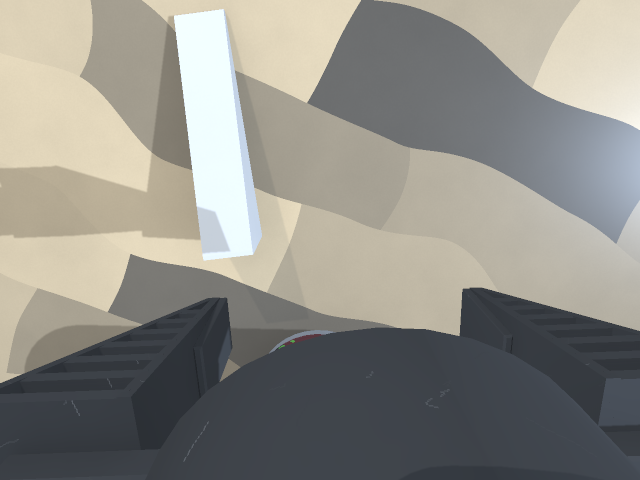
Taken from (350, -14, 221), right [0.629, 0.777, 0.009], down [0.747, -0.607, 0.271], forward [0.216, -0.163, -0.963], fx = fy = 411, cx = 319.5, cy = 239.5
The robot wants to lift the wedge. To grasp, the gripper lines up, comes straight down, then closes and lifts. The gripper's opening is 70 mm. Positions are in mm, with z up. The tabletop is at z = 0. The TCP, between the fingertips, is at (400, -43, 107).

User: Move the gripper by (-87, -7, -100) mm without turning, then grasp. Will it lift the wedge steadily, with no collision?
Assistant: Yes.
